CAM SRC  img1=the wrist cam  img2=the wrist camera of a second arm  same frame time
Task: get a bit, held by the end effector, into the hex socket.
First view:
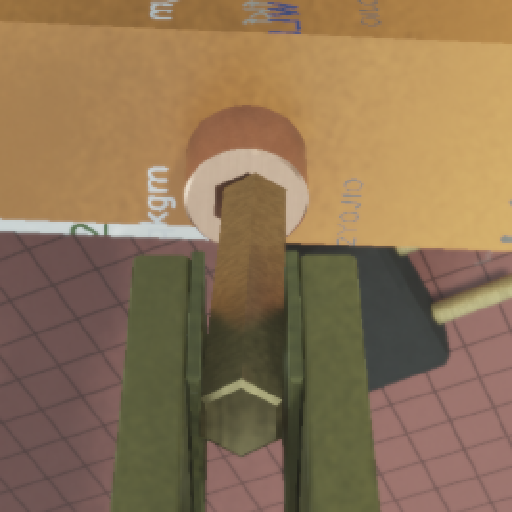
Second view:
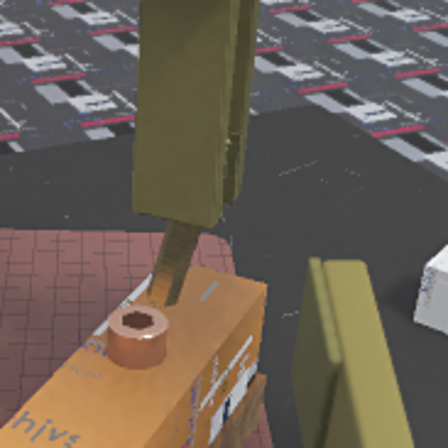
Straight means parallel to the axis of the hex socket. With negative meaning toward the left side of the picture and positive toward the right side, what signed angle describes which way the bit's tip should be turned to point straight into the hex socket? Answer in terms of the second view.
+12°
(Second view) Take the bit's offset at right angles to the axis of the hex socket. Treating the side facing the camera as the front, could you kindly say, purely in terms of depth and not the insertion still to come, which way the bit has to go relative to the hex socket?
Toward the back
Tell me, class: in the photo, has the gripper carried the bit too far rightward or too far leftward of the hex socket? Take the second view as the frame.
It has carried it too far rightward.
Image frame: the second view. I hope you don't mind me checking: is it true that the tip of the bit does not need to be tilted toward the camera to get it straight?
No
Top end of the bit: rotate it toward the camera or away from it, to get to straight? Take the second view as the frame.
Away
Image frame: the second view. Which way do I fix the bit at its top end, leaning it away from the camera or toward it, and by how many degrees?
Away from the camera, 2°
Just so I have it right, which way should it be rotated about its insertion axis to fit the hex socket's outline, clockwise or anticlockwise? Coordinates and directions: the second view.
Clockwise
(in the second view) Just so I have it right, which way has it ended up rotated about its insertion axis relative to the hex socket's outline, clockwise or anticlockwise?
Anticlockwise
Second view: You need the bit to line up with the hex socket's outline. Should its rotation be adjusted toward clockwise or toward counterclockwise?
It should be adjusted toward clockwise.
